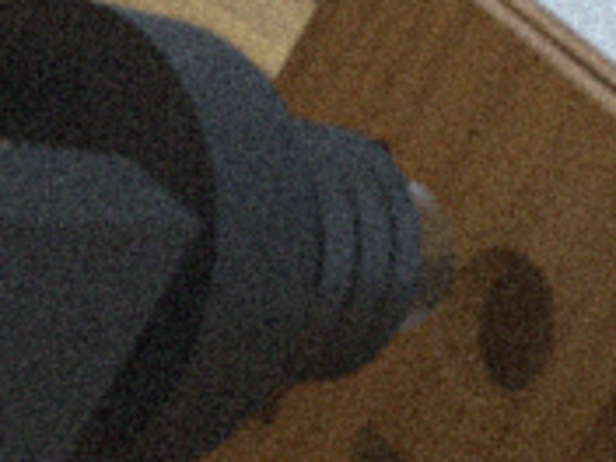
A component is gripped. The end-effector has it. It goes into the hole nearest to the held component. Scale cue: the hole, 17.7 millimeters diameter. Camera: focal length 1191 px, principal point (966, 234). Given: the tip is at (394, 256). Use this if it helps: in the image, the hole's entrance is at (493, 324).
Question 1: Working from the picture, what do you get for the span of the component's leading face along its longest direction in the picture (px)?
145
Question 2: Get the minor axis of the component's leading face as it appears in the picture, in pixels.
119
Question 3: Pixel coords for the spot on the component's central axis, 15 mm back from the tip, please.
(284, 251)
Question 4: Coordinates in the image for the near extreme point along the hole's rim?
(552, 331)
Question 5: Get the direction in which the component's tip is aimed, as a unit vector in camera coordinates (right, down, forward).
[0.28, 0.05, 0.96]
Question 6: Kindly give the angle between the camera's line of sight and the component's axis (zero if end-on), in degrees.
42
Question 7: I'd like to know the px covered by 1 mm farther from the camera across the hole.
6.5
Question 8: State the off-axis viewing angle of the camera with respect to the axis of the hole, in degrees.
45
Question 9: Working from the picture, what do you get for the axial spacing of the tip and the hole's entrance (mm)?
9
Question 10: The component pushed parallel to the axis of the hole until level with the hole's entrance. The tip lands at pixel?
(454, 264)
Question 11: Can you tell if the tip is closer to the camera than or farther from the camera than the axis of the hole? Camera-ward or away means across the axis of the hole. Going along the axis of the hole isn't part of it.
Farther
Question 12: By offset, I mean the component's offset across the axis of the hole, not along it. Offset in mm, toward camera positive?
-7 mm
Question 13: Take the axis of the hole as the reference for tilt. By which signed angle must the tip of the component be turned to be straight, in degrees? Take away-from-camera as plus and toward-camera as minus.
-7°
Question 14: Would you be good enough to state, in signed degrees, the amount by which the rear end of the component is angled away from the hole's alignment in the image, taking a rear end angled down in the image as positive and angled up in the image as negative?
+4°
